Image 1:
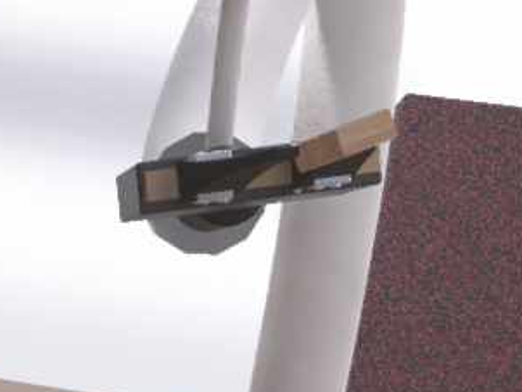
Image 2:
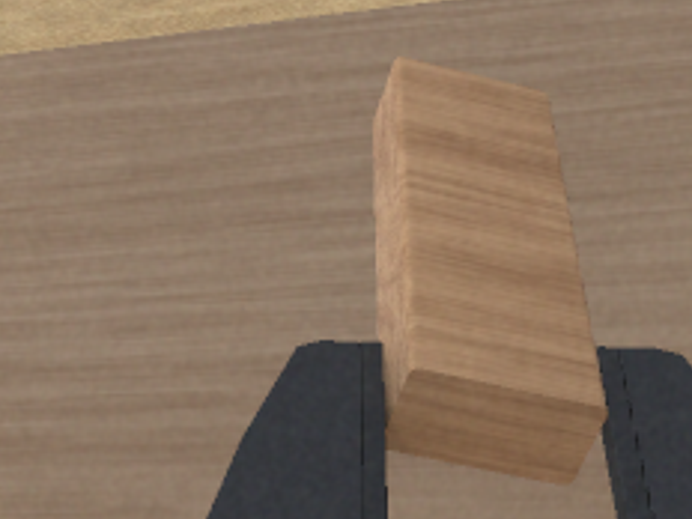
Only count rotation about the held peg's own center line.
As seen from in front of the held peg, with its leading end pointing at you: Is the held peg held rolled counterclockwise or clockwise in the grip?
Counterclockwise

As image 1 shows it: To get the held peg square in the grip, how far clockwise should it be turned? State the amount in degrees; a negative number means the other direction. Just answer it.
14

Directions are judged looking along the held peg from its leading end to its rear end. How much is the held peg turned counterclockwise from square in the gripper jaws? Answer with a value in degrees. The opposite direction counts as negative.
14
